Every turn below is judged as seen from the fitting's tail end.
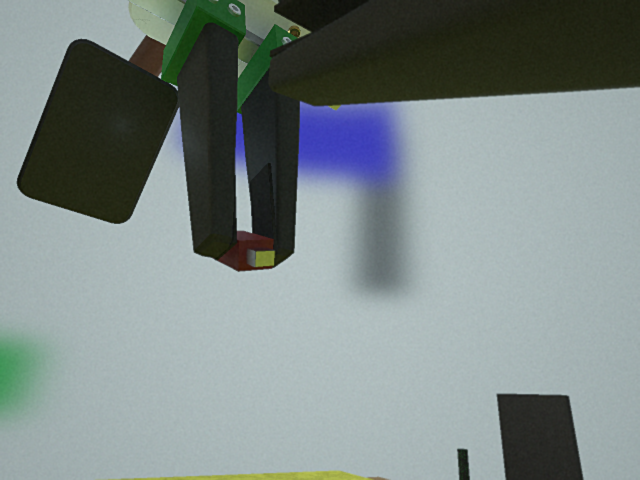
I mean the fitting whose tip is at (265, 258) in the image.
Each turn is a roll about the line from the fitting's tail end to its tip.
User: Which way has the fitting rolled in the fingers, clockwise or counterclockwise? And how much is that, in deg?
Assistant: clockwise, 13°
